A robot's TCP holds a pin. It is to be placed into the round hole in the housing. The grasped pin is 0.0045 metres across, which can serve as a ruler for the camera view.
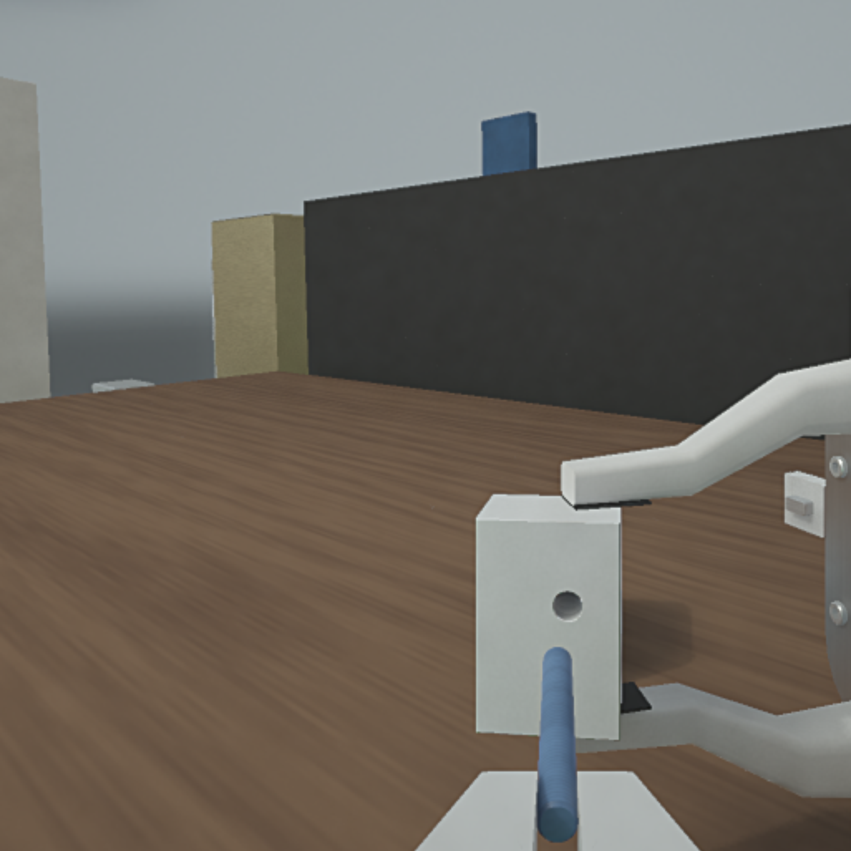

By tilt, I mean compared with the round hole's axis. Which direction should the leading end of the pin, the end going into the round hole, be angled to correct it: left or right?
right

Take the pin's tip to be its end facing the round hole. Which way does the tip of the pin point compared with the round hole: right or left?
Left

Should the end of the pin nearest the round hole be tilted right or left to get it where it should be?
right

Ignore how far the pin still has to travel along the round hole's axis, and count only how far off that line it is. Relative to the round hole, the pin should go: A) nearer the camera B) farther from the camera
A

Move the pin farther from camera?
No
